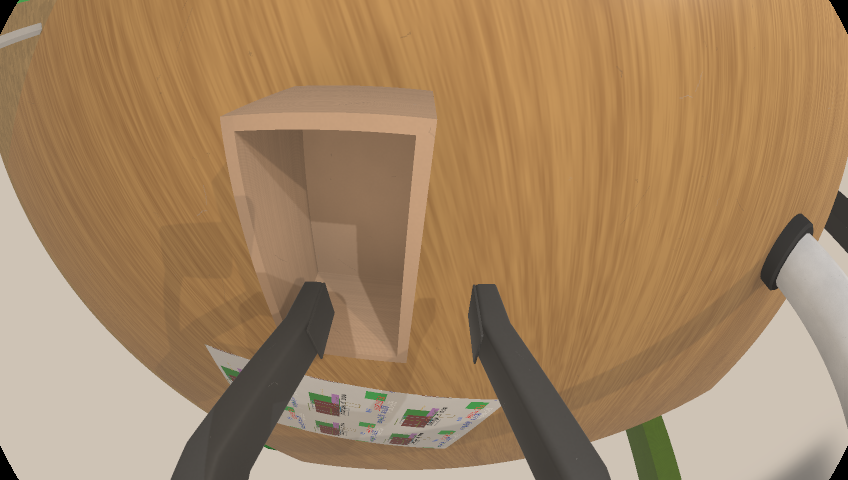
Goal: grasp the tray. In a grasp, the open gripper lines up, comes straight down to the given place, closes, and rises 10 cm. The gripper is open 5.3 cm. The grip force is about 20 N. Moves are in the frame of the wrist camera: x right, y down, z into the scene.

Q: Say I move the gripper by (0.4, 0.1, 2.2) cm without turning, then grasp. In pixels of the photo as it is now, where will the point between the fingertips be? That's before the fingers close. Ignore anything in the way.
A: (411, 293)

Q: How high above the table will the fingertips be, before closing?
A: 2.0 cm

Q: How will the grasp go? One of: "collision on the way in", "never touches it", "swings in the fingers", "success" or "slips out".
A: collision on the way in

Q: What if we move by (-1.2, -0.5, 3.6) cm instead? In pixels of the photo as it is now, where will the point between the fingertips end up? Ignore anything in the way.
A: (380, 275)

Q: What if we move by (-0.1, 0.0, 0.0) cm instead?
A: (397, 300)

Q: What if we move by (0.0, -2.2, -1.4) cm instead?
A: (394, 240)
